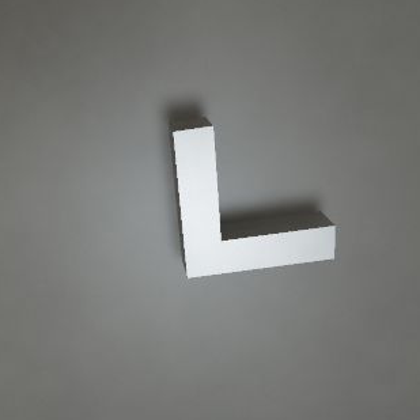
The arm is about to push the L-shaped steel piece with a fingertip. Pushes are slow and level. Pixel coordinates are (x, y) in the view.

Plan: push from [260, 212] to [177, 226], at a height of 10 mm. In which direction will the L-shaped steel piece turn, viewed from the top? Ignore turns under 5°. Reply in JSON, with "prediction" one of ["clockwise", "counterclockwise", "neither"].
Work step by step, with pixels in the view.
In the view, it goes mostly left.
The center of mass is at [229, 217].
The push's line passes through the center of mass.
Pushing left, through the center of mass, slides it with almost no turn.
Answer: {"prediction": "neither"}
